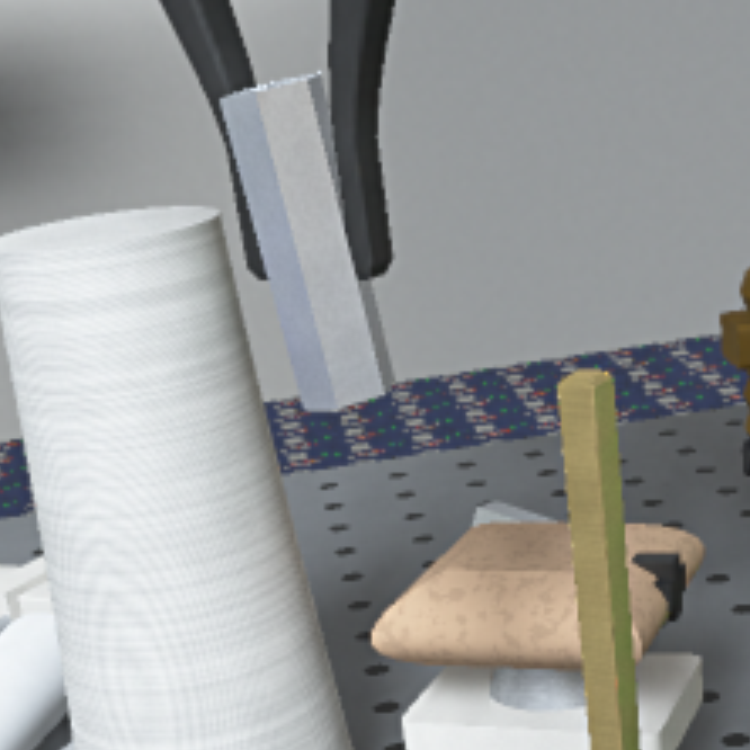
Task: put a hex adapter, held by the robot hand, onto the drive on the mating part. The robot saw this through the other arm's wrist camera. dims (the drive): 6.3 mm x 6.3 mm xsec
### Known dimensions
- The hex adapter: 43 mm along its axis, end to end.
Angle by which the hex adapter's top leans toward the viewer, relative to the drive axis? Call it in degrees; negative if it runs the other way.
0

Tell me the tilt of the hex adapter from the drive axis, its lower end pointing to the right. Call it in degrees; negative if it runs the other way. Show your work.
Lower end at (350, 396)
30 mm back along its center line: (295, 184)
If it were straight, that would be at (317, 180)
The difference has a component of 22.5 px to the left
At about 7.23 px/mm, that's 22.5 / 7.23 = 3.1 mm
Its top leans asin(3.1 / 30) = 6° that way, so its lower end points to the right
=> 6

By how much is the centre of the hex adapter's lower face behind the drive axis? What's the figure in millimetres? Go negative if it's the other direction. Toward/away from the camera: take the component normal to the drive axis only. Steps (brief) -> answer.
Lower end at (350, 396), drive at (584, 373)
Gap along the axis ≈ 1.3 mm
Pushed straight on, it lands at (351, 405)
Its miss has a component of 3.1 px toward the viewer
Scale that way ≈ 1.64 px/mm
Offset = 3.1 / 1.64 = 1.9 mm
=> -1.9
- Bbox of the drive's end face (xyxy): [560, 368, 608, 379]
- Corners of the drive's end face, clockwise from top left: (560, 377), (578, 368), (608, 370), (591, 379)
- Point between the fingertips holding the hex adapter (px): (321, 276)
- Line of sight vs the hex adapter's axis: 77 degrees
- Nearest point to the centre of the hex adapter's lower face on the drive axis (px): (584, 365)
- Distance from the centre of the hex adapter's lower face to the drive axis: 34.7 mm
